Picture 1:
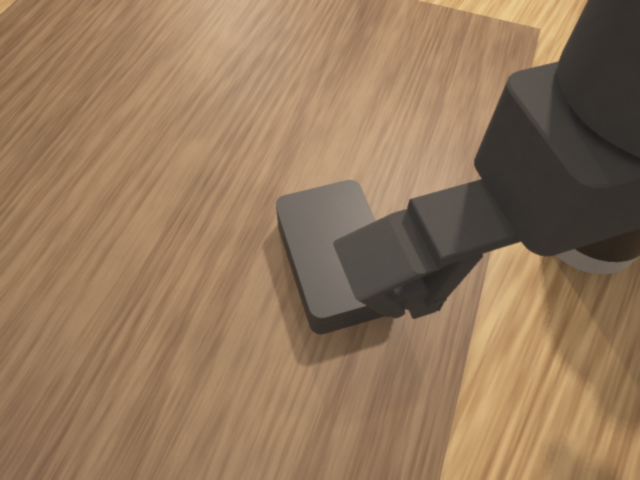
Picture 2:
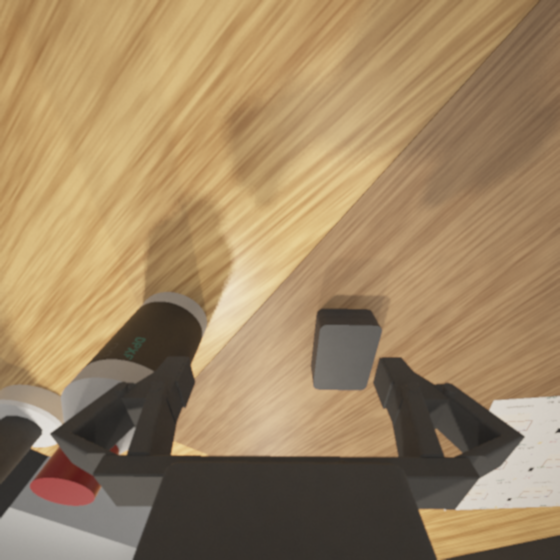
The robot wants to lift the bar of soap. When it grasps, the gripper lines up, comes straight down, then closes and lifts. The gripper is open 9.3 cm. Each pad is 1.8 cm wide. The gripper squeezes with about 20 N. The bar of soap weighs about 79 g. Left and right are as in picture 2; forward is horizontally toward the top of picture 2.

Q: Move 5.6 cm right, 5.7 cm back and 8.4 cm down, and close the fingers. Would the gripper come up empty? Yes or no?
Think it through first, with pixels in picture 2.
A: Open fingertips: (293, 341) and (393, 341)
Their height above the table: 1.1 cm
Way in: clear.
The fingers overlap it by 1.2 cm from their tips.
Width at the pads: 5.2 cm
Once gripped, the pads press on it head-on.
Weight: about 79 g
Center of mass: (342, 351), 1.1 cm horizontally from the middle of where it's gripped
The pads can hold that.
Answer: No
